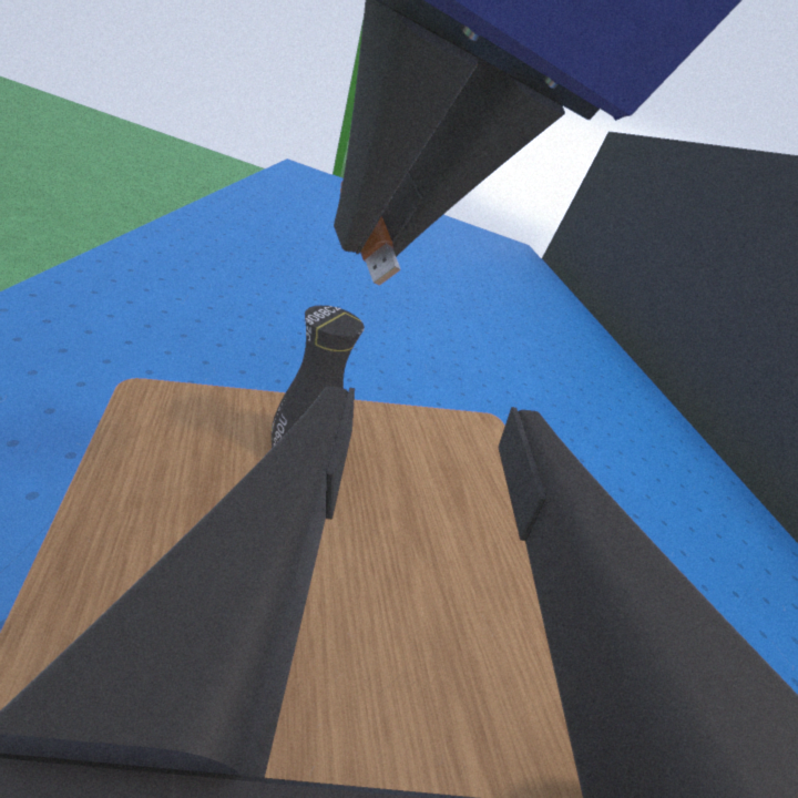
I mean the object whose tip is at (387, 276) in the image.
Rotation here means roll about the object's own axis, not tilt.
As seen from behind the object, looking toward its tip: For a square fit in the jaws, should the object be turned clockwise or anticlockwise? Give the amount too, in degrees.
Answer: 22.6° clockwise
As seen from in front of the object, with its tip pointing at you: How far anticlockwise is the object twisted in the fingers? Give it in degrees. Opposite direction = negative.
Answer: -22.6
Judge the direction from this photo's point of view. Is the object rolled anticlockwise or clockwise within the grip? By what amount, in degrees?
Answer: 22.6° clockwise
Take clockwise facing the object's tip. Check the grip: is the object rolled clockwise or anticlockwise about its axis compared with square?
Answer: Clockwise
